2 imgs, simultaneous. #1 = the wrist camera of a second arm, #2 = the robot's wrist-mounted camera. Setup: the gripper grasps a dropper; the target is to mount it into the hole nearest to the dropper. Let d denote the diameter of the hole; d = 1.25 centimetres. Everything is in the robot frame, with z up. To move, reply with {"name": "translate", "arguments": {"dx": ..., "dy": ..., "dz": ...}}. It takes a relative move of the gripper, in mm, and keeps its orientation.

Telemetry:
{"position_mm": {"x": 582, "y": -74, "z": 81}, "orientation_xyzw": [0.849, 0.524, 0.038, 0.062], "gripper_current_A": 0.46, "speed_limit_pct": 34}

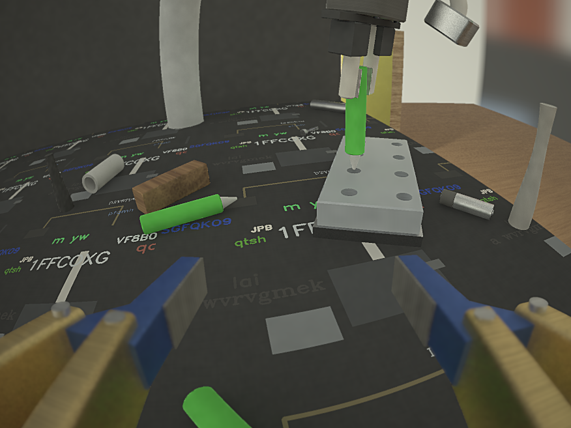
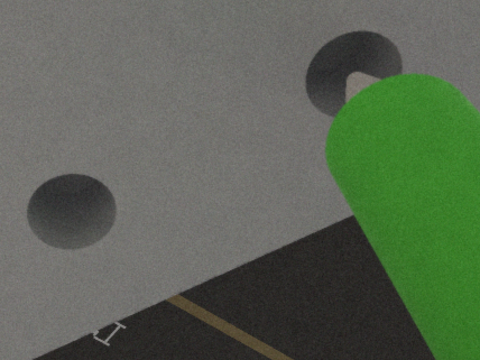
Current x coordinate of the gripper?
582 mm

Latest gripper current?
0.46 A
